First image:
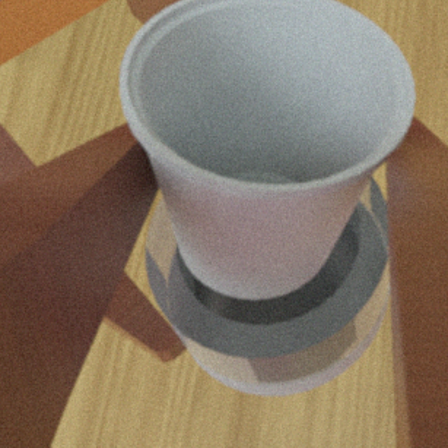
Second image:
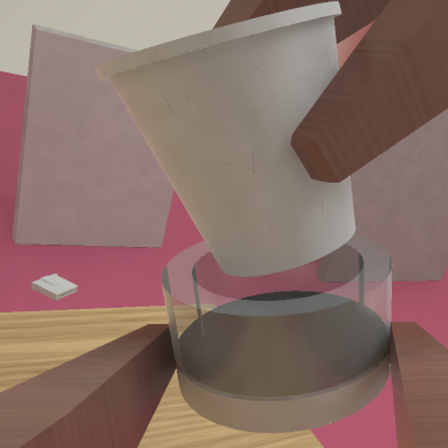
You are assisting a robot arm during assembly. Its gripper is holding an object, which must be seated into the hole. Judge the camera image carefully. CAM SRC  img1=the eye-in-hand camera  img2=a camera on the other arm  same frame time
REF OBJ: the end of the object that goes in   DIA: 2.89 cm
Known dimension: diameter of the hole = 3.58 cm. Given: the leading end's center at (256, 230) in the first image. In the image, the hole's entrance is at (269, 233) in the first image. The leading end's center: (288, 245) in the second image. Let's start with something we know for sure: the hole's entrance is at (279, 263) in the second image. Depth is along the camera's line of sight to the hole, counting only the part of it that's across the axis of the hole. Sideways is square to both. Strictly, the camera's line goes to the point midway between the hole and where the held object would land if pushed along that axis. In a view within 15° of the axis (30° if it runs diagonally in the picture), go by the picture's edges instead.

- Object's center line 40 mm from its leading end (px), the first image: (273, 79)
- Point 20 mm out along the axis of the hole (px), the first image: (255, 183)
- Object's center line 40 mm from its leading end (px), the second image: (222, 42)
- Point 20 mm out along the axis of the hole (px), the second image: (272, 169)
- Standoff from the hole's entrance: 4.2 mm
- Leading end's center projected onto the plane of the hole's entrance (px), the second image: (289, 263)
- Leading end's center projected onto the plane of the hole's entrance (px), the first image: (259, 239)
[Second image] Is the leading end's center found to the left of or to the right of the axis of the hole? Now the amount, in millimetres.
Right, 2.1 mm
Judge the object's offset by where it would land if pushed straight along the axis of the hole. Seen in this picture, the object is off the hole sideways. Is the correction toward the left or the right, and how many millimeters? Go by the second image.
Toward the left, 2.1 mm
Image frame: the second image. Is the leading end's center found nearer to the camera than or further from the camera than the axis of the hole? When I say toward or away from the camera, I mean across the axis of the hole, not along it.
Nearer
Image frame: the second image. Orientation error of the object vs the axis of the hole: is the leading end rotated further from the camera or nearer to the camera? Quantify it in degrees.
Nearer, 3 degrees
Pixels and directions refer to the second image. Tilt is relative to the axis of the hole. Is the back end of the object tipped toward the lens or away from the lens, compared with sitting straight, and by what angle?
Away from the lens, 3°
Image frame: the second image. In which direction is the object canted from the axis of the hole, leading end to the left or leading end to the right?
Right
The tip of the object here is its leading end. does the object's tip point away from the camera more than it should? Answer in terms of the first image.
no
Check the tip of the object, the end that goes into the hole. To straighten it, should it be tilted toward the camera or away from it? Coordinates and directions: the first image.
Away from it
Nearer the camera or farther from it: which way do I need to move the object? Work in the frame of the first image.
Farther from it.
